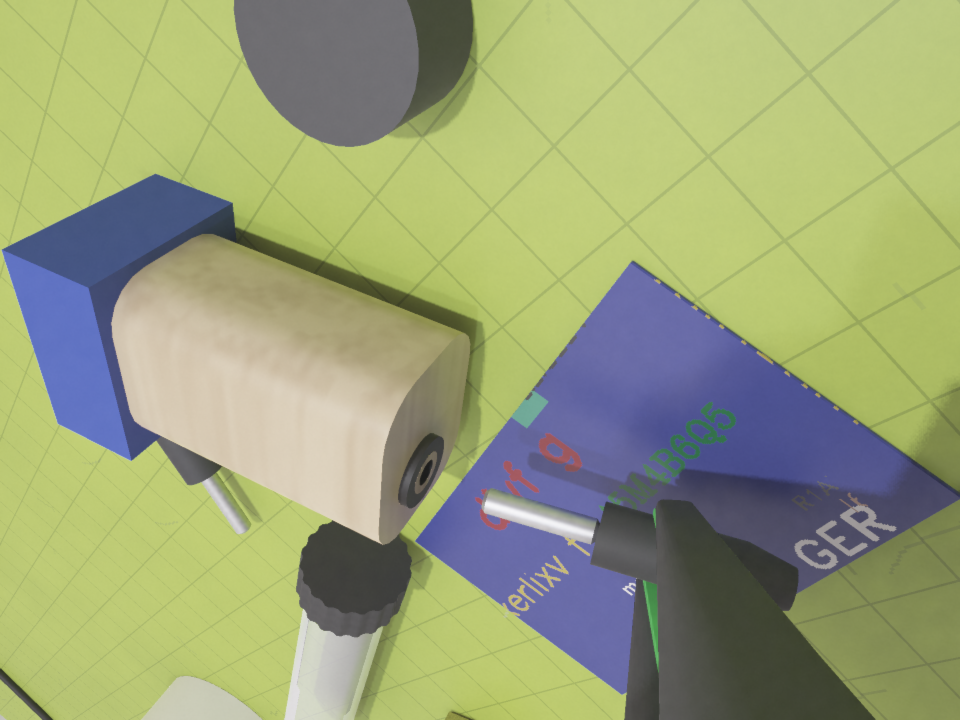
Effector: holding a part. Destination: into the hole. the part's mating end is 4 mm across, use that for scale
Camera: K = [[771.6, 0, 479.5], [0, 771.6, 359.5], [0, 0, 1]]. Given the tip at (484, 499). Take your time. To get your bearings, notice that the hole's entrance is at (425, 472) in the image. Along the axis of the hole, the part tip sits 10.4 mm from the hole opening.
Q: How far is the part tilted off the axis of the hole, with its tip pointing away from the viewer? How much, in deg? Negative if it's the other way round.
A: -2
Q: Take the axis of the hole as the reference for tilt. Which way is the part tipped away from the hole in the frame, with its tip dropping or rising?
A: dropping
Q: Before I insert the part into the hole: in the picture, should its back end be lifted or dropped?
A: Dropped
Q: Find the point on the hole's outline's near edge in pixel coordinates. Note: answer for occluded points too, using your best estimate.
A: (422, 470)
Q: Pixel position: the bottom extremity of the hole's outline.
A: (420, 485)
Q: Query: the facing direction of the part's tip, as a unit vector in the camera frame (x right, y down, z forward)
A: [-0.95, -0.24, 0.21]
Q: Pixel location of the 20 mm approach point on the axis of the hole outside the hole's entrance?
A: (541, 524)
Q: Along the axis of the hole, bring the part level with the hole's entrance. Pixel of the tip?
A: (425, 472)
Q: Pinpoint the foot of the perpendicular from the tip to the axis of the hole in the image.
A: (484, 499)
